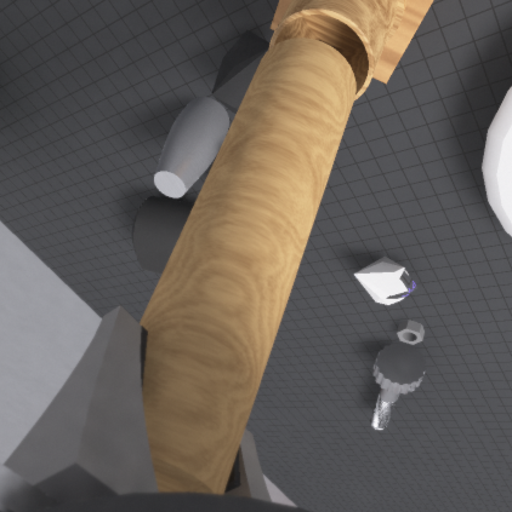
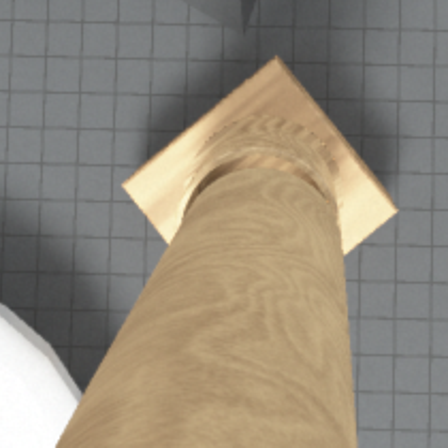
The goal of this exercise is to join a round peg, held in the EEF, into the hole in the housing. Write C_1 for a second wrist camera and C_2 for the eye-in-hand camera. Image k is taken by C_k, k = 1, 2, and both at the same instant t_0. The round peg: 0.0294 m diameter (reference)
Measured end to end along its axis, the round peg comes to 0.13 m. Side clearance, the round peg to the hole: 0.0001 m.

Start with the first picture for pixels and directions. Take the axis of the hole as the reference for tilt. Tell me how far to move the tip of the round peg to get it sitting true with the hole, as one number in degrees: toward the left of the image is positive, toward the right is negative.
-2°
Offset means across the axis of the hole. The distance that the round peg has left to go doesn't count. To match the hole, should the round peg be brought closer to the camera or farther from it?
Farther
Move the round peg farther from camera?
Yes
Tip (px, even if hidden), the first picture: (306, 82)
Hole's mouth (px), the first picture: (319, 62)
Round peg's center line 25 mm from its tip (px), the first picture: (284, 138)
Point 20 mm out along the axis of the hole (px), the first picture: (300, 104)
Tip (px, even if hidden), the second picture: (261, 247)
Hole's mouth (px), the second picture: (257, 232)
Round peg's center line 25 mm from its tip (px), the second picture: (250, 295)
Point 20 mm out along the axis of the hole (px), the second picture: (252, 261)
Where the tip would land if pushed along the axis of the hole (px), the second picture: (263, 232)
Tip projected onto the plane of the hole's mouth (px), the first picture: (317, 59)
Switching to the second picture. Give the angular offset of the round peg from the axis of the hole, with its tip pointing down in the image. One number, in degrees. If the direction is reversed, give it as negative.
-2
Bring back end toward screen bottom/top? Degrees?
Toward screen top, 2°
